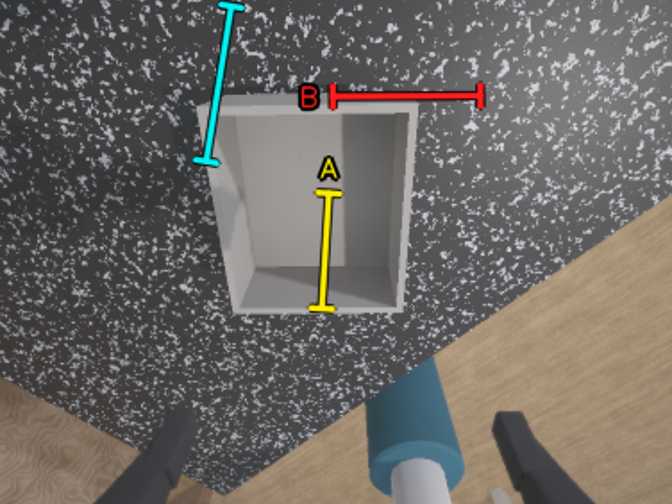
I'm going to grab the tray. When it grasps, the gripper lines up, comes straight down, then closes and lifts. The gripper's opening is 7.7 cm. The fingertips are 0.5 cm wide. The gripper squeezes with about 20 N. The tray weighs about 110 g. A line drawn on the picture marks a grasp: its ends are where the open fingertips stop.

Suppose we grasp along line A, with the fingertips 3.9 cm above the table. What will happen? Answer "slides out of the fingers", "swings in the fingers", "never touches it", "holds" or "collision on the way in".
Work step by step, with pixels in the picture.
Open fingertips: (321, 308) and (328, 193)
Way in: clear.
The fingers overlap it by 1.6 cm from their tips.
Width at the pads: 0.4 cm
Once gripped, the pads press on it head-on.
Weight: about 110 g
Center of mass: (316, 201), 5.7 cm horizontally from the middle of where it's gripped
The pads can hold that.
Answer: holds
